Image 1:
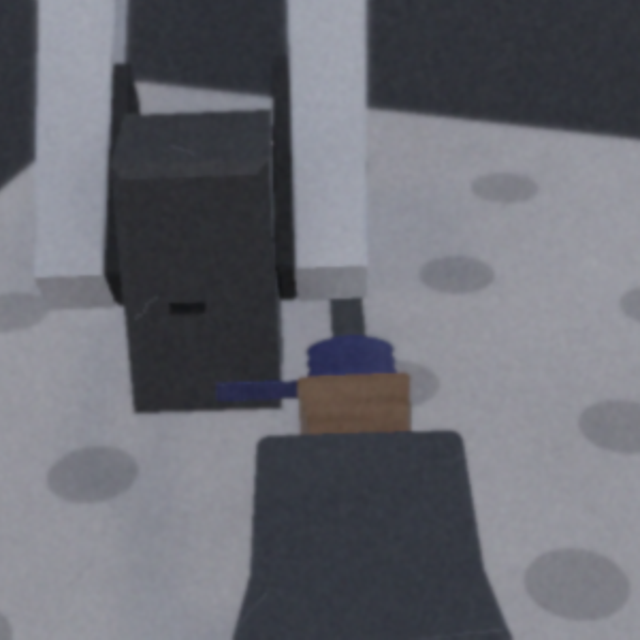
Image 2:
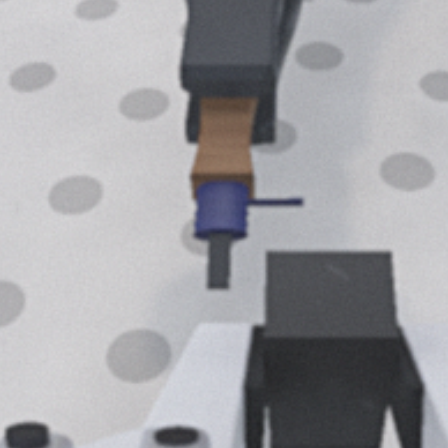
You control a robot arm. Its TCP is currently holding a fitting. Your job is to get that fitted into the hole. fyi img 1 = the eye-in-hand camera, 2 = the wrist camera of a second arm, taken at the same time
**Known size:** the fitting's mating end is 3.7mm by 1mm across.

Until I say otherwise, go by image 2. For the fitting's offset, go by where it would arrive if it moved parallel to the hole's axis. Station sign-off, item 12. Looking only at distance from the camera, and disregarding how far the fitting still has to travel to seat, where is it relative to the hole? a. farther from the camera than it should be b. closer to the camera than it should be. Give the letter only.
b
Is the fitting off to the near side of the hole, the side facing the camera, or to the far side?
near
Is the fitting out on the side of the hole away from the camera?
No
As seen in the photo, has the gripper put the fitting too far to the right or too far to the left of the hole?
It has put it too far to the left.
